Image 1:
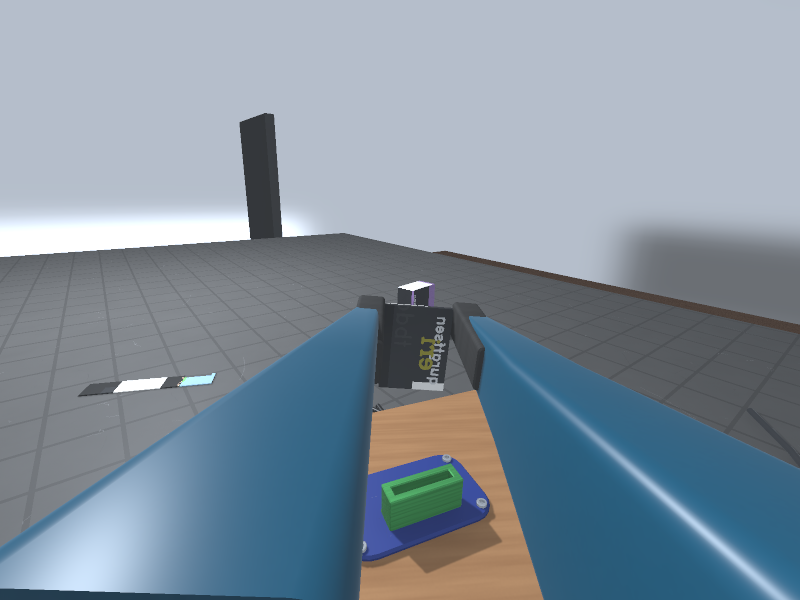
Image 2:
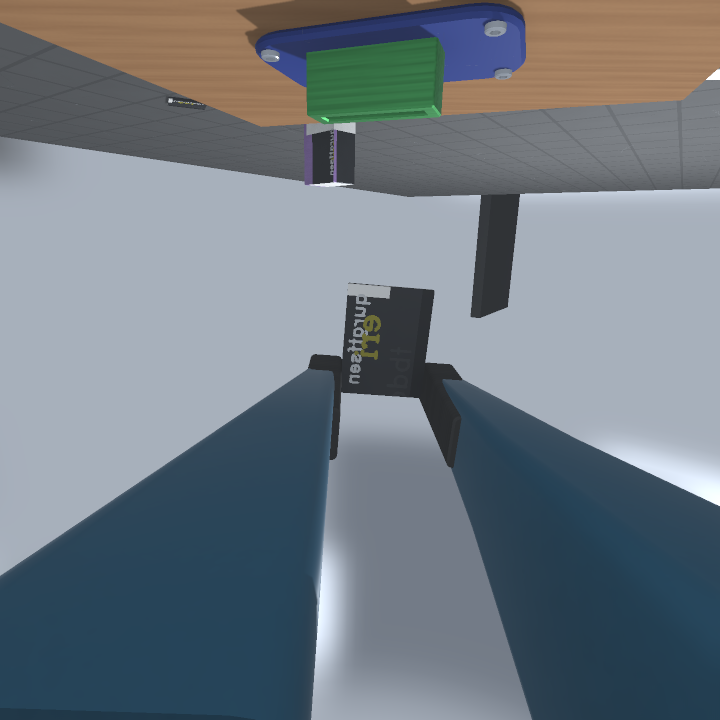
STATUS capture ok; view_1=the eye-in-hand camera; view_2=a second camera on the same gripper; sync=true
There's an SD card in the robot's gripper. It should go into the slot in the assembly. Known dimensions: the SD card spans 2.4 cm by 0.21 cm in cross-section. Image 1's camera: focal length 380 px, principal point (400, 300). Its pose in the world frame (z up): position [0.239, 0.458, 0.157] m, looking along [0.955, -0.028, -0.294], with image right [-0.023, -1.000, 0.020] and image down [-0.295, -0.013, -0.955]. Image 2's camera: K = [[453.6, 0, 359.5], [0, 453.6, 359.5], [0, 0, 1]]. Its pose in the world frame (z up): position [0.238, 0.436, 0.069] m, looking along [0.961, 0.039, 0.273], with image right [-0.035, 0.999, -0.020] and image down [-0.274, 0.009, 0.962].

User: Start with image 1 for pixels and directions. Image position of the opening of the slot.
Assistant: (422, 481)
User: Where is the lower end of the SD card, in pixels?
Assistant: (410, 387)
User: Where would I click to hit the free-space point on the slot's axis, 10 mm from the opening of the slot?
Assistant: (423, 460)
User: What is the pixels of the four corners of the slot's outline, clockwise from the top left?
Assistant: (391, 487), (448, 469), (453, 476), (395, 494)
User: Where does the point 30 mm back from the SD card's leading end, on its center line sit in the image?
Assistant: (418, 311)
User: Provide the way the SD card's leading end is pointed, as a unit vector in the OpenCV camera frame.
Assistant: [-0.09, 0.96, 0.28]
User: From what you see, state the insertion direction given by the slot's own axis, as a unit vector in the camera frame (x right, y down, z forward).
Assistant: [-0.02, 0.96, 0.29]
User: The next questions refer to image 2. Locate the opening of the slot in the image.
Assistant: (373, 116)
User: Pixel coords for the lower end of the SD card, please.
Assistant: (391, 286)
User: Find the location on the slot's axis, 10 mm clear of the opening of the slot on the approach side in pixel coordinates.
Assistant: (372, 159)
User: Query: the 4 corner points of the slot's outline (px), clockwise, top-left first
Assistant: (322, 117), (422, 111), (426, 115), (329, 121)
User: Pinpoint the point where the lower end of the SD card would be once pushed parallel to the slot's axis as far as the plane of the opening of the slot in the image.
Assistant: (397, 117)
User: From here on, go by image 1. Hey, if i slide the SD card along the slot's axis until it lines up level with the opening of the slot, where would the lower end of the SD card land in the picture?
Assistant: (407, 480)
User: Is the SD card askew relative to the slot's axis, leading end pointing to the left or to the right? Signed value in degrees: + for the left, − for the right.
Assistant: 4
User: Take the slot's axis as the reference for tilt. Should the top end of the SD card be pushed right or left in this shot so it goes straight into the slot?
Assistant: Left.
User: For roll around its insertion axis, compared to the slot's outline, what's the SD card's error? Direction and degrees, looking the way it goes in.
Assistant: Clockwise 22°
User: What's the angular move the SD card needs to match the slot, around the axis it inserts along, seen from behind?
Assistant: 22 degrees counterclockwise
